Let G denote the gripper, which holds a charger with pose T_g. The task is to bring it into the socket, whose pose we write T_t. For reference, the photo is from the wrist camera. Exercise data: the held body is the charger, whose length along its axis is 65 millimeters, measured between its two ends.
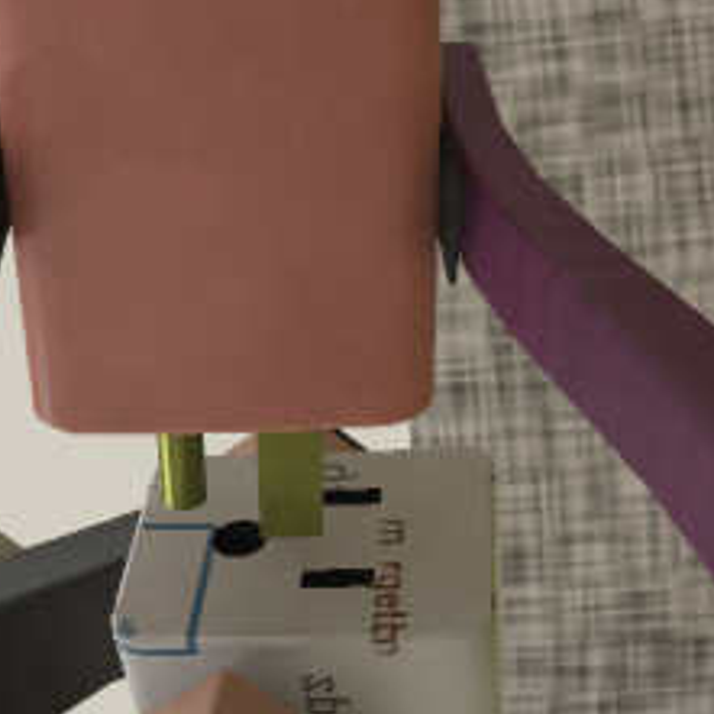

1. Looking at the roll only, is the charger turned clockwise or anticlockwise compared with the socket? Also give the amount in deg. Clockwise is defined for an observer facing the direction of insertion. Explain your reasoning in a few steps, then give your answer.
Across its tip, its midline runs from (162, 500) to (319, 496)
Matched to the socket, that would run from (164, 493) to (319, 502)
So it's rolled about 8° anticlockwise
Answer: 8° anticlockwise
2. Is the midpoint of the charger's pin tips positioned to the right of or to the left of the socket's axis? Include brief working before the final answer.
Tip at (241, 498), socket at (294, 537)
Gap along the axis ≈ 5.7 mm
Pushed straight in, it lands at (248, 537)
Its miss has a component of 44.9 px to the left
Scale that way ≈ 9.41 px/mm
Offset = 44.9 / 9.41 = 4.8 mm
Answer: Left
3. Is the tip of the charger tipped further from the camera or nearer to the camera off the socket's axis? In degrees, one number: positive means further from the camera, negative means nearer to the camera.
-2
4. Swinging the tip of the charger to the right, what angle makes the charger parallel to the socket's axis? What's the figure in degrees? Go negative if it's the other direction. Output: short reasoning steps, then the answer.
Tip at (241, 498)
50 mm back along its center line: (220, 57)
If it were straight, that would be at (162, 71)
The difference has a component of 59.8 px to the right
At about 11.25 px/mm, that's 59.8 / 11.25 = 5.3 mm
Its rear end leans asin(5.3 / 50) = 6° that way, so its tip points to the left
Answer: 6
